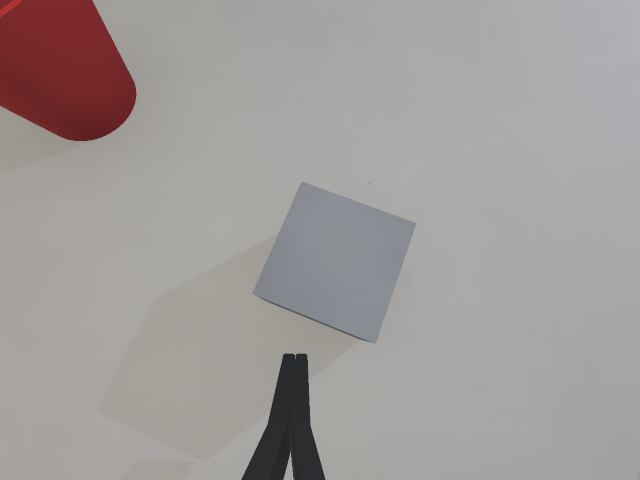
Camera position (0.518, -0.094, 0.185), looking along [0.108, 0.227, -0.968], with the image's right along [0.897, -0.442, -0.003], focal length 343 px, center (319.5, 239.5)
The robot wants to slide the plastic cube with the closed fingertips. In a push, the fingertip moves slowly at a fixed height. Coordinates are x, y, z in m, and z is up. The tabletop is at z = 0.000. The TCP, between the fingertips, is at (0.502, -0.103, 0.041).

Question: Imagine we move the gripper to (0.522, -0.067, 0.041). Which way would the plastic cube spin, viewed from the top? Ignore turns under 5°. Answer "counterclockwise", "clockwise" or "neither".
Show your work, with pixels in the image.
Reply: The push goes from (295, 369) to (300, 265).
In the image, it goes mostly up.
The center of mass is at (334, 268). Projected to the push's height, it's at (335, 262).
The push's line passes left of the center of mass.
Pushing up, left of the center of mass, turns it clockwise.
Answer: clockwise

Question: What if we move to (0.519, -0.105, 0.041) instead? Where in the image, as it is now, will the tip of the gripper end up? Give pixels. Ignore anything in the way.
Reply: (336, 355)

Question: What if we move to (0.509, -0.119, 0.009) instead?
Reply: (327, 386)
